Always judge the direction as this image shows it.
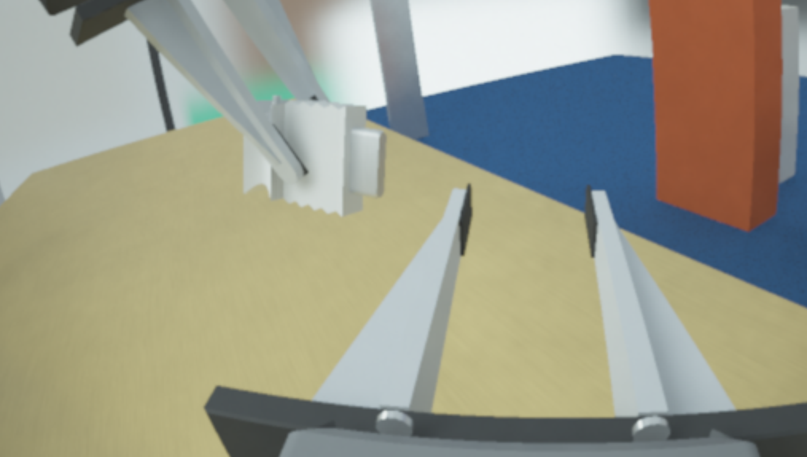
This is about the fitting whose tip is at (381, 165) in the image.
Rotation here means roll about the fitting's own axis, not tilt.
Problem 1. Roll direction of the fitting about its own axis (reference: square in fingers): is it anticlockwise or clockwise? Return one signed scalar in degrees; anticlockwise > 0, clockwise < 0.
-25
